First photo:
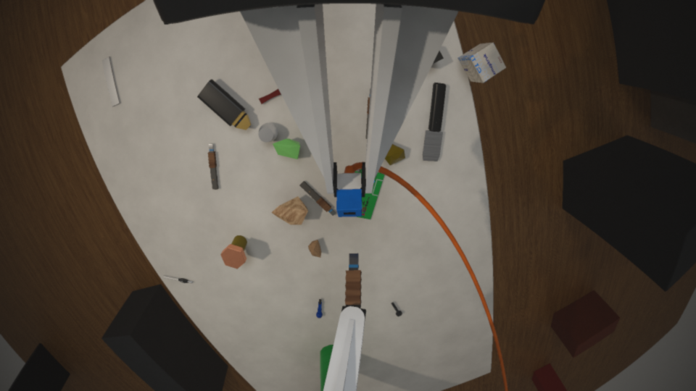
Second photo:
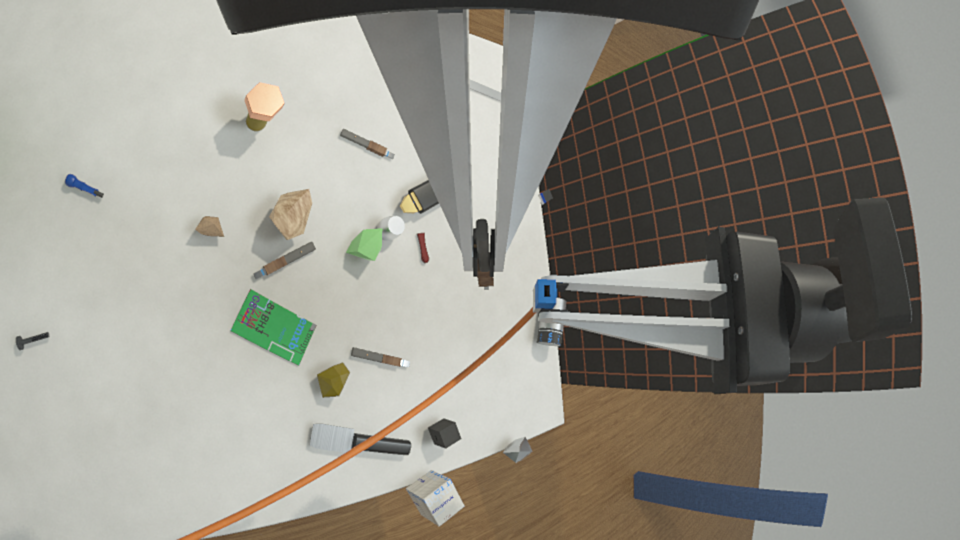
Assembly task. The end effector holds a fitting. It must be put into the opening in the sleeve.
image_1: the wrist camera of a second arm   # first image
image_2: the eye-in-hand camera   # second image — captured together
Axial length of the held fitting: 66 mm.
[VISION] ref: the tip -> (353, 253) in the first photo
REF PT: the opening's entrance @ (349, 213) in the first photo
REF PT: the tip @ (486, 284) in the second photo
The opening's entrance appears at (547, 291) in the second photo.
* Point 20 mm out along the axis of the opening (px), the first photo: (349, 247)
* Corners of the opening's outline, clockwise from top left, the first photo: (343, 212), (355, 212), (355, 214), (343, 214)
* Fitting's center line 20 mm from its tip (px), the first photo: (353, 284)
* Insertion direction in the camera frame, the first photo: [0.00, -0.89, 0.45]
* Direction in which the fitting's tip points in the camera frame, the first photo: [0.02, -0.91, 0.43]
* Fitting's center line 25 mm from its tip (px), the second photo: (484, 267)
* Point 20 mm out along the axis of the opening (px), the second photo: (552, 280)
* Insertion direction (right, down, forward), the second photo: [0.00, 0.31, 0.95]
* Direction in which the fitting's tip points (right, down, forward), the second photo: [0.03, 0.33, 0.94]
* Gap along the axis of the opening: 1.39 cm
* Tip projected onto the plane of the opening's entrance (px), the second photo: (486, 291)
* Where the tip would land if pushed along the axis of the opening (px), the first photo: (353, 233)
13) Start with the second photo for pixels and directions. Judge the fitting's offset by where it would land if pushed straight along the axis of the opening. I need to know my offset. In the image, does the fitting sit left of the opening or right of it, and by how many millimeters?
Left of it, 31.6 mm
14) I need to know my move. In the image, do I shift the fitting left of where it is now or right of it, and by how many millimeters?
Right of it, 31.6 mm
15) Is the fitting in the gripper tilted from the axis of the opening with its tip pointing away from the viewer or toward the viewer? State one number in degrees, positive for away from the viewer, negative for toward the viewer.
-1
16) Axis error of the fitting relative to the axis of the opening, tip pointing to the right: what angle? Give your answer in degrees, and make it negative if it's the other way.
2
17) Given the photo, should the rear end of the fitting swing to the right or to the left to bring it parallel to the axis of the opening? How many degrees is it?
2° right
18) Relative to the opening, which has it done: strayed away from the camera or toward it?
toward
